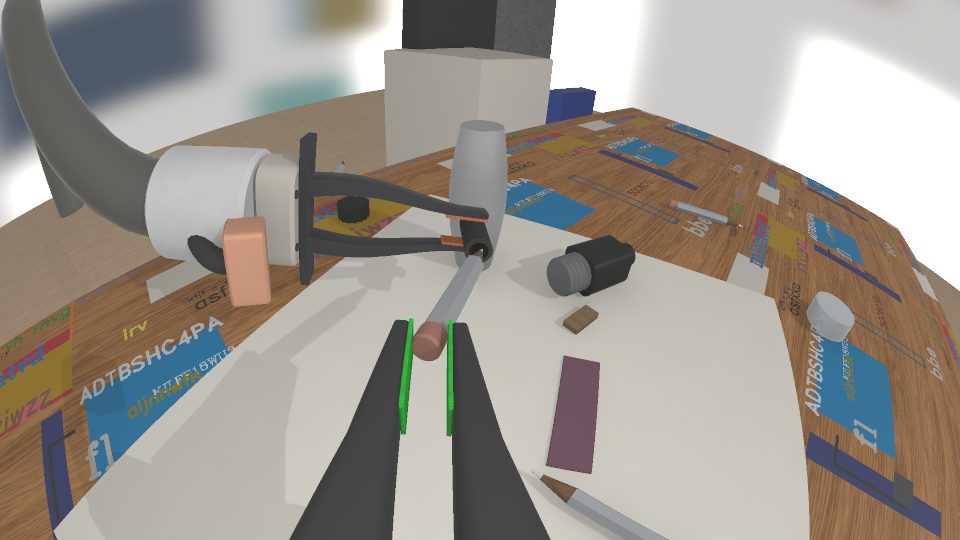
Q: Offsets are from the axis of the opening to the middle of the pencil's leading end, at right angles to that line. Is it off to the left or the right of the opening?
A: right

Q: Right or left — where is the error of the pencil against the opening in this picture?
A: Right

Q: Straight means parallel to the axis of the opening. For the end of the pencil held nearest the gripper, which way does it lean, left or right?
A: left

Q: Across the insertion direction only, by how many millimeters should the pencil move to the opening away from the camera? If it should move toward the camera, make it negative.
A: +2.5 mm

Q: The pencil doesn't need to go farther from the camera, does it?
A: Yes, it does.

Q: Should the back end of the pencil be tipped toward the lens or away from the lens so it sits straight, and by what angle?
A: Away from the lens, 14.2°
